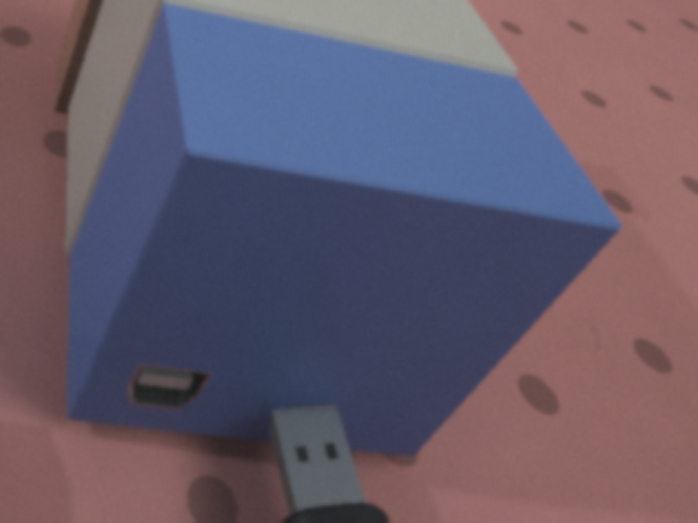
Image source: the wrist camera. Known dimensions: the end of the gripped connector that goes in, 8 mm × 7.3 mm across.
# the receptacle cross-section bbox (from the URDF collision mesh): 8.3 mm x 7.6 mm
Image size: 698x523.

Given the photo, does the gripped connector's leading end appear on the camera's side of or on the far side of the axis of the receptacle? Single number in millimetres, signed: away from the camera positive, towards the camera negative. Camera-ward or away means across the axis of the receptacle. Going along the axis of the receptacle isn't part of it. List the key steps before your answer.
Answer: Tip at (299, 420), receptacle at (165, 387)
Gap along the axis ≈ 0.3 mm
Pushed straight in, it lands at (299, 417)
Its miss has a component of 47.6 px away from the camera
Scale that way ≈ 4.39 px/mm
Offset = 47.6 / 4.39 = 10.8 mm
Answer: 10.8
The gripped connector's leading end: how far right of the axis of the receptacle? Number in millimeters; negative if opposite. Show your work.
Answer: Tip at (299, 420), receptacle at (165, 387)
Gap along the axis ≈ 0.3 mm
Pushed straight in, it lands at (299, 417)
Its miss has a component of 126.9 px right
Scale that way ≈ 8.09 px/mm
Offset = 126.9 / 8.09 = 15.7 mm
Answer: 15.7
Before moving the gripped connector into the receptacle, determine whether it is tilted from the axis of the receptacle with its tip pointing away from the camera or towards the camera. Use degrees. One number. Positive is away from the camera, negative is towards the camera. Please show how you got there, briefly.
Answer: If it were straight, the gripped connector would be seen about 63° from end-on
It's seen about 64° from end-on
Its tail end leans 64 - 63 = 1° away from the camera, so its tip points towards the camera
Answer: -1
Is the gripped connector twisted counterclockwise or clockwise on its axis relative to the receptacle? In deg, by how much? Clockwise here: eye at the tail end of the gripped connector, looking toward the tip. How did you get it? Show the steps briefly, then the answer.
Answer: Across its tip, its midline runs from (268, 423) to (330, 417)
Matched to the receptacle, that would run from (270, 418) to (328, 422)
So it's rolled about 16° counterclockwise
Answer: 16° counterclockwise
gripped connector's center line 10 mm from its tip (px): (323, 506)
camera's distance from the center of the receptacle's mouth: 10.7 cm
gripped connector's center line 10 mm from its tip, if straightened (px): (319, 506)
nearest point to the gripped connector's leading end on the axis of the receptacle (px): (165, 390)
